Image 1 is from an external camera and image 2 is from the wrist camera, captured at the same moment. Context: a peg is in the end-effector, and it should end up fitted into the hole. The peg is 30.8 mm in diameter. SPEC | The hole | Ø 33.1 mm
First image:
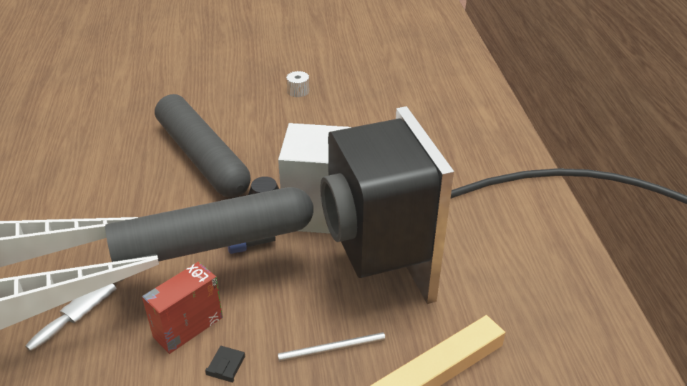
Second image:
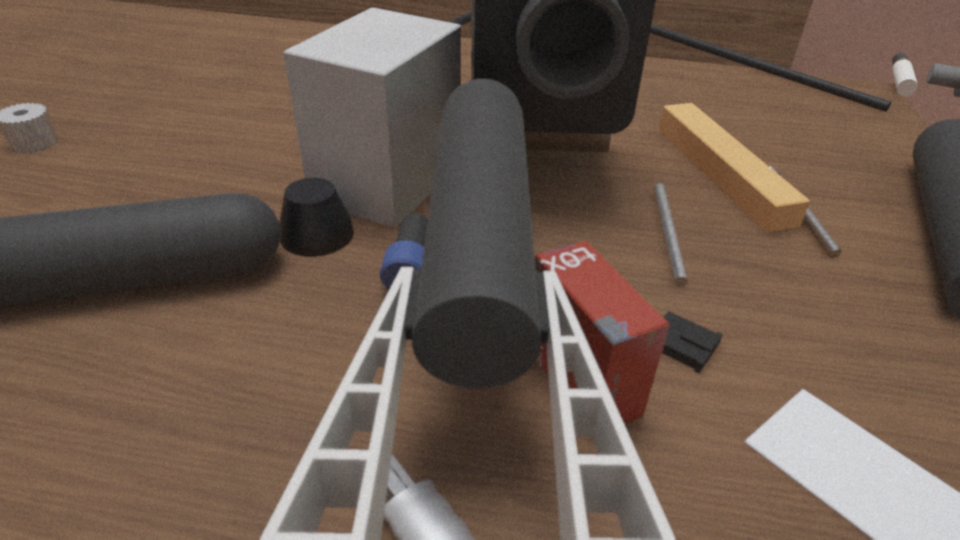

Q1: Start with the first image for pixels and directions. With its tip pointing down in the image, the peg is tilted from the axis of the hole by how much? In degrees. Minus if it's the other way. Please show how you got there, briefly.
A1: Tip at (312, 205)
50 mm back along its center line: (240, 220)
If it were straight, that would be at (240, 220)
The difference has a component of 0.3 px up in the image
At about 1.49 px/mm, that's 0.3 / 1.49 = 0.2 mm
Its back end leans asin(0.2 / 50) = 0° that way
So: 0

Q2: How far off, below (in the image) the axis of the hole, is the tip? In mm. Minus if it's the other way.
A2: -5.4

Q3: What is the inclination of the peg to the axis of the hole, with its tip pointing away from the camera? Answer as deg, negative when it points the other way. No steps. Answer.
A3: 0

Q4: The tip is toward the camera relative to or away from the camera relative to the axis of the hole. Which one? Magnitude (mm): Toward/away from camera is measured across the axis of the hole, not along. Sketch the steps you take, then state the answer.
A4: The first image: tip at (312, 205), hole at (329, 209)
The second image: tip at (483, 104), hole at (573, 46)
Let g be the gap along the axis, d the offset away from the first image's camera, and s the offset downward in the first image
s ≈ -5.4 mm
In the first image it looks 11.2 mm out along the axis: 0.98 g + 0.22 d = 11.2
In the second image it looks -39.6 mm across the axis (right is positive): -0.93 d + 0.37 s = -39.6
Solving: g = 2.4 mm, d = 40.4 mm
So: 40.4 mm away

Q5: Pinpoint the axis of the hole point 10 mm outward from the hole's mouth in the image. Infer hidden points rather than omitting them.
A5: (314, 212)

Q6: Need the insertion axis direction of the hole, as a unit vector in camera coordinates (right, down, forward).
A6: [0.95, -0.20, 0.24]

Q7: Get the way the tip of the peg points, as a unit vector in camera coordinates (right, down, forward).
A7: [0.95, -0.20, 0.25]

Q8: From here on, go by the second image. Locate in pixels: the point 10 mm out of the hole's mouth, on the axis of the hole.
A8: (575, 56)

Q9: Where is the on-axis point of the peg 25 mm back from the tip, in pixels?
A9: (482, 132)

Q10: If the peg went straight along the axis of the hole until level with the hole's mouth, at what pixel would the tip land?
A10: (483, 101)

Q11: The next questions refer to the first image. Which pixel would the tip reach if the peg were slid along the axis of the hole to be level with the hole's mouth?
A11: (315, 204)
